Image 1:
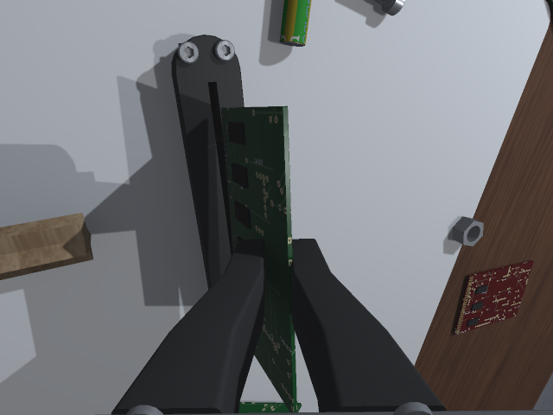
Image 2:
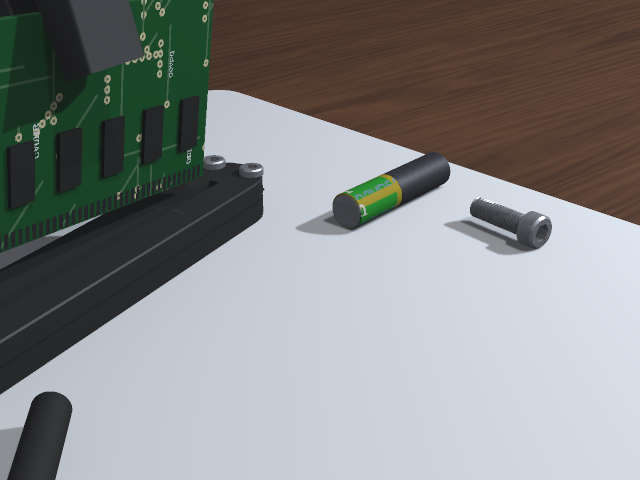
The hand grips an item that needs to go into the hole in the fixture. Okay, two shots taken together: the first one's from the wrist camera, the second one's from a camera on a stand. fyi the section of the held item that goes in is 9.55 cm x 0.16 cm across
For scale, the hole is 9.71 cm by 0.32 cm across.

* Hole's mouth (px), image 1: (228, 205)
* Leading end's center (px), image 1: (233, 230)
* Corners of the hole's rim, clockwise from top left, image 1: (208, 85), (216, 84), (243, 298), (237, 300)
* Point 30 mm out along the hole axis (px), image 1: (250, 233)
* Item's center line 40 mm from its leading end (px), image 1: (275, 269)
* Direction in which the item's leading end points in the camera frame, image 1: [-0.44, -0.25, 0.86]
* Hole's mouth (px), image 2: (101, 246)
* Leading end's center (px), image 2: (71, 224)
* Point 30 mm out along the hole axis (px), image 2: (89, 127)
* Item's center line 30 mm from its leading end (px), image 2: (72, 98)
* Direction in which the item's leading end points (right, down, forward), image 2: [-0.10, 0.91, 0.39]
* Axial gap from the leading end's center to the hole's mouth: 8.6 mm
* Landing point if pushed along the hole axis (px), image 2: (75, 257)
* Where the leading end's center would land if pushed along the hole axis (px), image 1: (227, 223)

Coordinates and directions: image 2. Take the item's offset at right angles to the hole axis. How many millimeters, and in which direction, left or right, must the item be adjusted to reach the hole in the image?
6.2 mm, right

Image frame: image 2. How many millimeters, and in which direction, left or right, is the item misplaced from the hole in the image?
6.2 mm, left

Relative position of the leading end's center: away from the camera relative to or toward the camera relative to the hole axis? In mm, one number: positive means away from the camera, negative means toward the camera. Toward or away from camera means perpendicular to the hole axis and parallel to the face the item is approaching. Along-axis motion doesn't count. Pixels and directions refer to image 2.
-5.0

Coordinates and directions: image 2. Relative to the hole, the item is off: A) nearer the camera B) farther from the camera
A

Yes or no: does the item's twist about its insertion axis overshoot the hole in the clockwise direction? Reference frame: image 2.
Yes

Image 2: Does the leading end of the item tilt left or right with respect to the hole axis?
Left

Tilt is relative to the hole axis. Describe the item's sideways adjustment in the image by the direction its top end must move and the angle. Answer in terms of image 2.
Left, 6°

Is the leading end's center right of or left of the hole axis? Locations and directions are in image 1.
Left
